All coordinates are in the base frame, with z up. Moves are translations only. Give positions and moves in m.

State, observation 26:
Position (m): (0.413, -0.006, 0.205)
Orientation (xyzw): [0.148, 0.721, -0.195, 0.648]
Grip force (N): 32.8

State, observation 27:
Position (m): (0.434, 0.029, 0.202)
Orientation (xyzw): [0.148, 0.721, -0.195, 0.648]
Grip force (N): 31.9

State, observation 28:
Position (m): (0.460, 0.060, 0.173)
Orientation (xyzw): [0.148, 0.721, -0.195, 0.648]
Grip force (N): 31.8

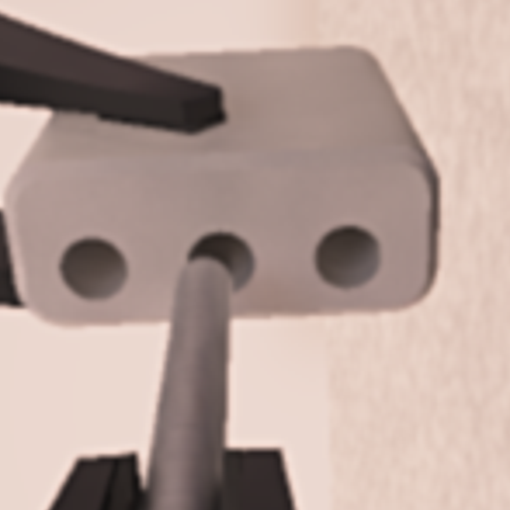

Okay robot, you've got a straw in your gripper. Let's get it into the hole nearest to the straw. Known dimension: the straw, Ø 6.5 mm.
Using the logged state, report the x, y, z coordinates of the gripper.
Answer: (0.460, 0.060, 0.173)
